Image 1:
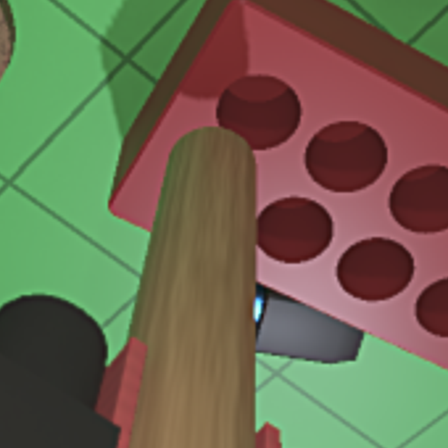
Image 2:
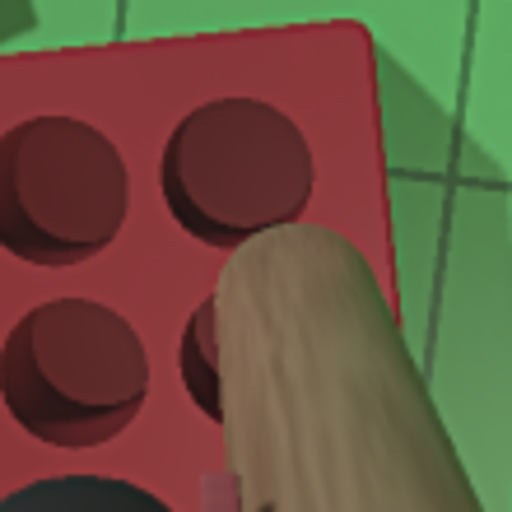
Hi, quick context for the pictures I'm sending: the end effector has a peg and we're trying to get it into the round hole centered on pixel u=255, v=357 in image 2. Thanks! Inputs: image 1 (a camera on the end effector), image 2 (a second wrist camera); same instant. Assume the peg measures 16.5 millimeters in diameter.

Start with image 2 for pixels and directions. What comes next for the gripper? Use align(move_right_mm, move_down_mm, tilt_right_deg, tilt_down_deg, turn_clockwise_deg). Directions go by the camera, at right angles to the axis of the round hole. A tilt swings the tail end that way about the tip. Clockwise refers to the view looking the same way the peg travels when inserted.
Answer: align(-4.8, 8.4, -5, -6, 0)
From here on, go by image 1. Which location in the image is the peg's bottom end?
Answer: [211, 168]
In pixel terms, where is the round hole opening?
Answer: [258, 113]
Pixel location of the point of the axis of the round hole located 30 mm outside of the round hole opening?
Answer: [261, 196]
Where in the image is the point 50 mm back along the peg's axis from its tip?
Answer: [194, 319]
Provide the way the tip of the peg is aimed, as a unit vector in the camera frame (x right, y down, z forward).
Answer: [0.00, -0.31, 0.95]
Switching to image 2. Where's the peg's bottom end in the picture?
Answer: [296, 303]
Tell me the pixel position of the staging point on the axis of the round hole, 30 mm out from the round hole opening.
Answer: [240, 421]
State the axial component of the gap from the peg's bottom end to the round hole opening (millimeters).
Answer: 14 mm
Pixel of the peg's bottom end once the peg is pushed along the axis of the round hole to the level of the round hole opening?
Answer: [299, 281]
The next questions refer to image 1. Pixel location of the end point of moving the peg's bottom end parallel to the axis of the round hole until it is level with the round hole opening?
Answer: [214, 131]
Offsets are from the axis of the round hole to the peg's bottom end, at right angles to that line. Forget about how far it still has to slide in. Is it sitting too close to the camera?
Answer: No
